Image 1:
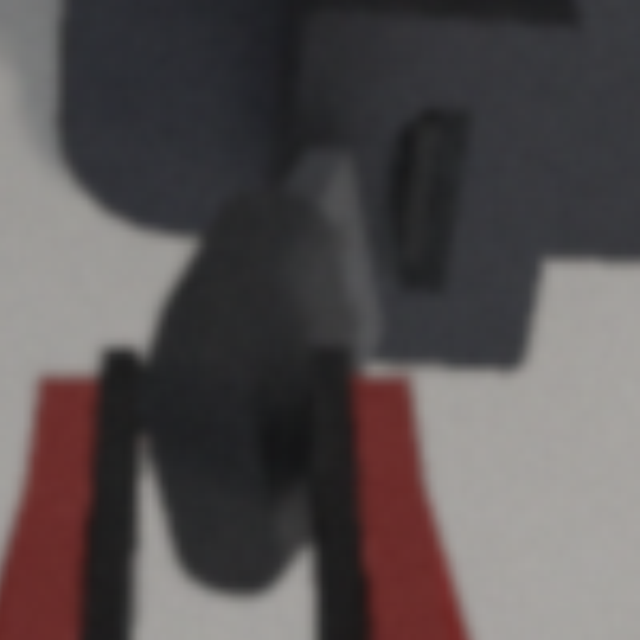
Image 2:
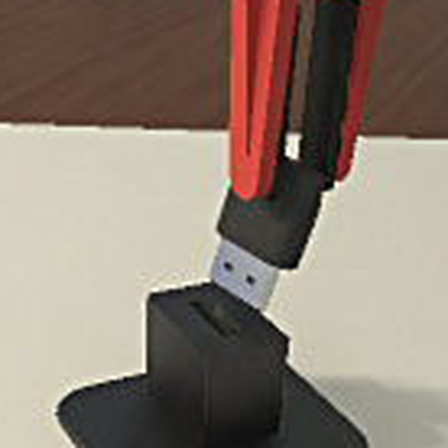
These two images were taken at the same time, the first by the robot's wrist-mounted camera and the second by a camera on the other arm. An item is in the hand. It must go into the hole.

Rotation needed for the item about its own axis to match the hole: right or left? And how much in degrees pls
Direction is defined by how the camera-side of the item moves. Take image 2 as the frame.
Left, 16 degrees
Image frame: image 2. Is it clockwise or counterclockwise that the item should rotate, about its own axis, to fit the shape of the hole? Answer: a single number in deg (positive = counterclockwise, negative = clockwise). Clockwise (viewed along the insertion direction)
-16
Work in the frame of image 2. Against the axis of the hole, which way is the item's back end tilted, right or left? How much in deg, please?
Right, 15 degrees
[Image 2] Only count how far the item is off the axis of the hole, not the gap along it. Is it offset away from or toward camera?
Away
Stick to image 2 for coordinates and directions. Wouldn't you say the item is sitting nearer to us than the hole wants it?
No
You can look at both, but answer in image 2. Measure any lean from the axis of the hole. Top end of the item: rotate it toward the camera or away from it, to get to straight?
Toward
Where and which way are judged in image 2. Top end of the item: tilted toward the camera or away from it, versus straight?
Away
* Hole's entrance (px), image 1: [421, 202]
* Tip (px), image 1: [334, 241]
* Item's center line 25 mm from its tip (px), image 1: [216, 469]
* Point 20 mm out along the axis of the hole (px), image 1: [443, 386]
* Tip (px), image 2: [239, 294]
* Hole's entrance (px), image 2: [216, 316]
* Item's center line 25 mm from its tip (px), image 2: [285, 166]
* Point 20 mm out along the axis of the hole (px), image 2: [223, 217]
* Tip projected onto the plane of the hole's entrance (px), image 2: [238, 307]
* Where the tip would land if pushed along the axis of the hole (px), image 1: [332, 216]
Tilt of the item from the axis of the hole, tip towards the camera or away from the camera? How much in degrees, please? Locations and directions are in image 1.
Away, 3 degrees
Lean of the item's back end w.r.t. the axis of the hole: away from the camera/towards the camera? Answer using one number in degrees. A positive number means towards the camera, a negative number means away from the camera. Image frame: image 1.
+3
